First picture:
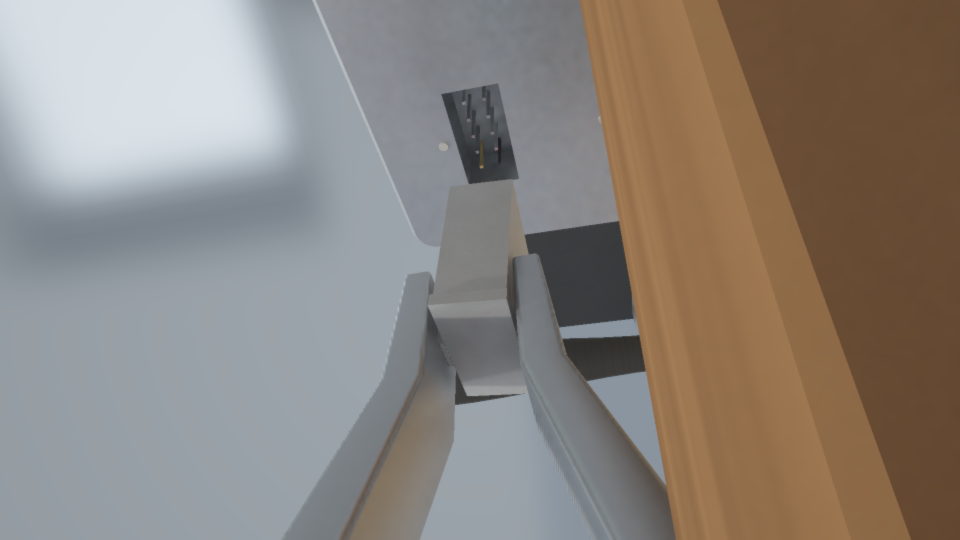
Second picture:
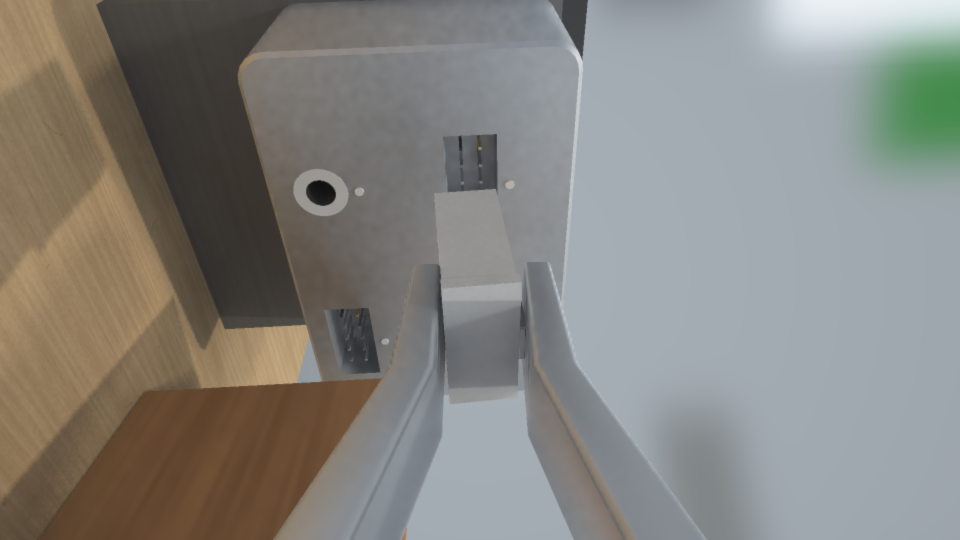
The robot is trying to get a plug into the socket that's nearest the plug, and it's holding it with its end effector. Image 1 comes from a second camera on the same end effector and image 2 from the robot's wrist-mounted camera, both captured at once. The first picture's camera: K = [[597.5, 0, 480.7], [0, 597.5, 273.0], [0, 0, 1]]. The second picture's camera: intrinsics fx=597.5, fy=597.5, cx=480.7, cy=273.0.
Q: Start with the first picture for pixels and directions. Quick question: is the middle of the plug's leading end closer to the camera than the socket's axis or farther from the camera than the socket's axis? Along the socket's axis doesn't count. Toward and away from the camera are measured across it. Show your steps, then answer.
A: The first picture: leading end at (494, 231), socket at (482, 139)
The second picture: leading end at (466, 244), socket at (471, 186)
Let g be the gap along the axis, d the offset away from the first picture's camera, and s the offset to the right in the first picture
s ≈ 2.3 mm
In the first picture it looks 16.6 mm out along the axis: 0.59 g + 0.8 d - 0.01 s = 16.6
In the second picture it looks 10.9 mm out along the axis: 0.5 g - 0.84 d - 0.21 s = 10.9
Solving: g = 25.8 mm, d = 1.8 mm
So: farther

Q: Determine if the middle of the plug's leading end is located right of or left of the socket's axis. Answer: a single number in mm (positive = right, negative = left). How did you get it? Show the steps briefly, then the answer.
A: Leading end at (494, 231), socket at (482, 139)
Gap along the axis ≈ 25.8 mm
Pushed straight in, it lands at (493, 145)
Its miss has a component of 11.0 px right
Scale that way ≈ 4.7 px/mm
Offset = 11.0 / 4.7 = 2.3 mm
So: 2.3
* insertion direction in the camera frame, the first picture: [0.01, -0.76, 0.65]
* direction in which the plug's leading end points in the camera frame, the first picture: [0.07, -0.75, 0.66]
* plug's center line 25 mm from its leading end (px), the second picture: (481, 339)
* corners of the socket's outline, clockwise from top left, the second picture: (442, 136), (497, 134), (497, 230), (449, 232)
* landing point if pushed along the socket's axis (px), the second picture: (462, 178)
